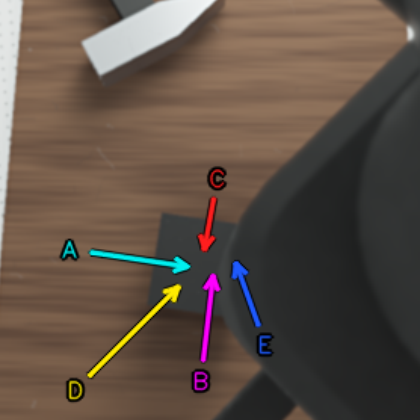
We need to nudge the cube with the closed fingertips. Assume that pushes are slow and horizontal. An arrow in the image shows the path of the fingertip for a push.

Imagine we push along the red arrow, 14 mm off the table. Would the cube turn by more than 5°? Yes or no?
No
